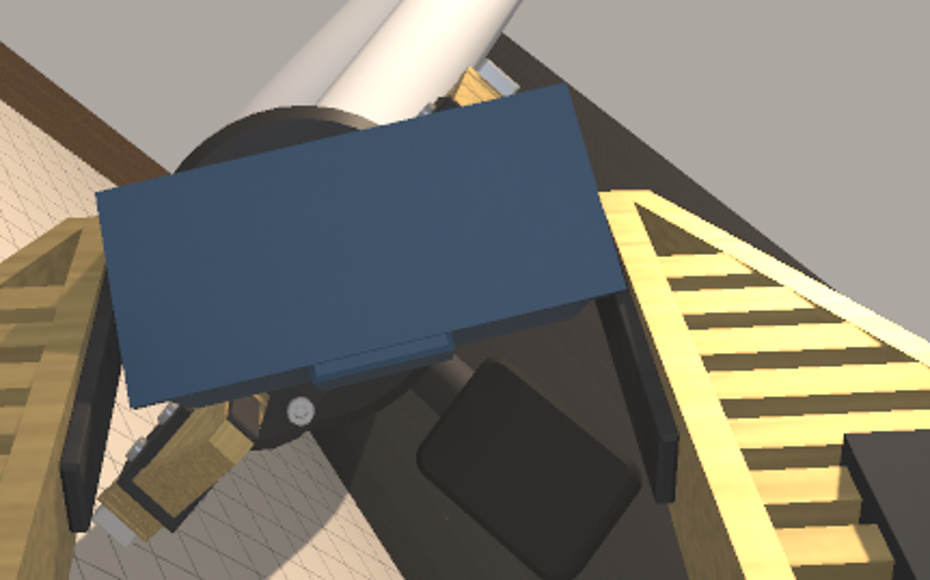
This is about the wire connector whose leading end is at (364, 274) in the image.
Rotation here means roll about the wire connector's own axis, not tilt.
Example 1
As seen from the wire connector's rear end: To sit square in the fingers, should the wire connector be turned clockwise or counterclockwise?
clockwise
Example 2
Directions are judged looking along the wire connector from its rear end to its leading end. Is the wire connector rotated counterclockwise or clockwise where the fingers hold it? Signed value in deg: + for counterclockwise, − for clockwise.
+10
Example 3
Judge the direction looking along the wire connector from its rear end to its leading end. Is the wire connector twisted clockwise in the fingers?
no
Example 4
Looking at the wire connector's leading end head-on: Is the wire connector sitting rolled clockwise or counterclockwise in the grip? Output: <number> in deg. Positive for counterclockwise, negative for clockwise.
-10
